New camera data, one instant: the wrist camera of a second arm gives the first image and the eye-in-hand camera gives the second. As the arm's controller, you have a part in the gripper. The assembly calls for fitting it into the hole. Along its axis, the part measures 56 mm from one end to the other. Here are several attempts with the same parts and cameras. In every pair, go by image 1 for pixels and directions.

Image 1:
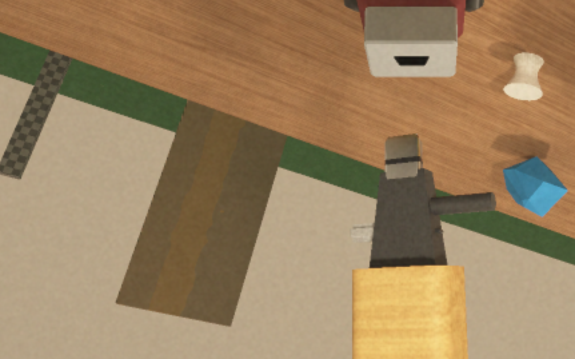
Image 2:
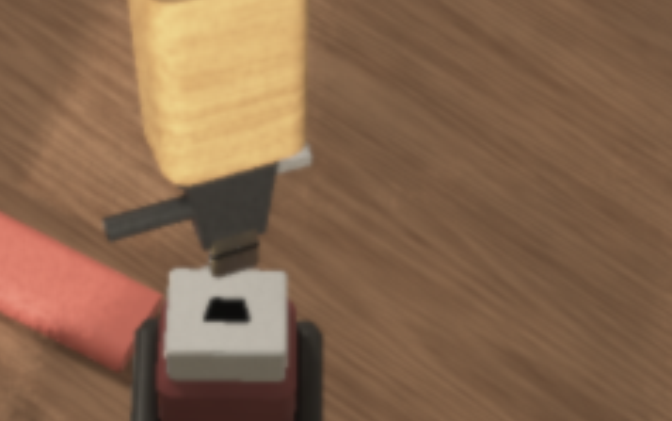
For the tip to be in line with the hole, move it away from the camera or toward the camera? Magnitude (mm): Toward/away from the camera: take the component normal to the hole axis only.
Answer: 3.4 mm away
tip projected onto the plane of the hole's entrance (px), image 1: [406, 51]

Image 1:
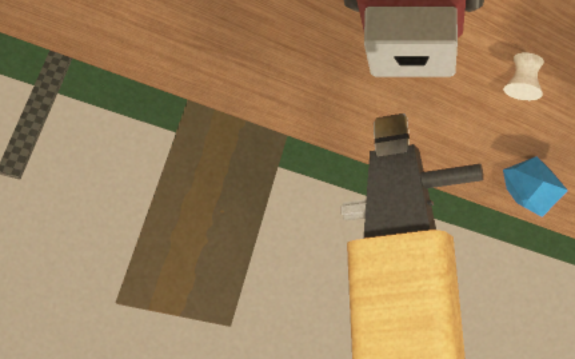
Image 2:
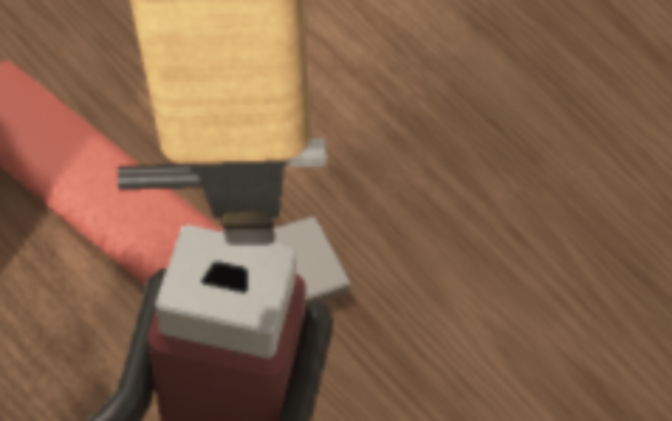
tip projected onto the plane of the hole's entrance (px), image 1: [393, 60]
